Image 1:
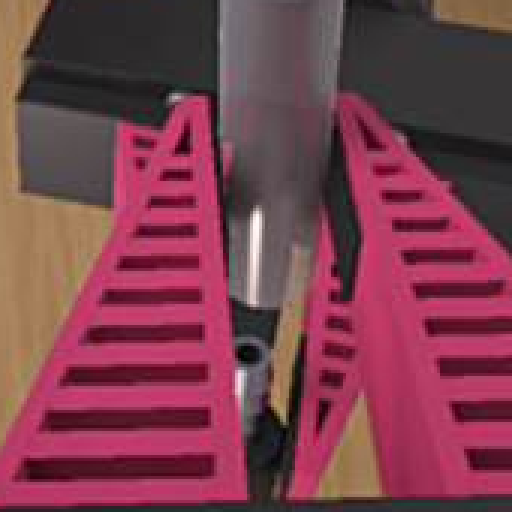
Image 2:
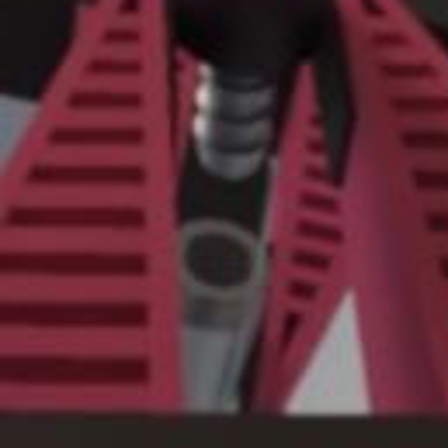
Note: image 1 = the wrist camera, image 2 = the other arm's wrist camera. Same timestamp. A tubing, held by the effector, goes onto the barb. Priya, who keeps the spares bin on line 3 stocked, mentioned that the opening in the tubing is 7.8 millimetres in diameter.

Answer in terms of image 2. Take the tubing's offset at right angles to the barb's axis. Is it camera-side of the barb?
No.
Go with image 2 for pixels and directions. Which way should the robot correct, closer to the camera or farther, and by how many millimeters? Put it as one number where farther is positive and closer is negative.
-2.7 mm
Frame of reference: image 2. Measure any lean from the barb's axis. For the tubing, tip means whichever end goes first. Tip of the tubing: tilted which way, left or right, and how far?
4° to the right
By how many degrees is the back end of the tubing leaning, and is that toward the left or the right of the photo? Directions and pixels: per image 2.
4°, toward the left.
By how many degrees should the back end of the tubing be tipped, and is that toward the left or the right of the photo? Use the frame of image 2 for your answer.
4°, toward the right.
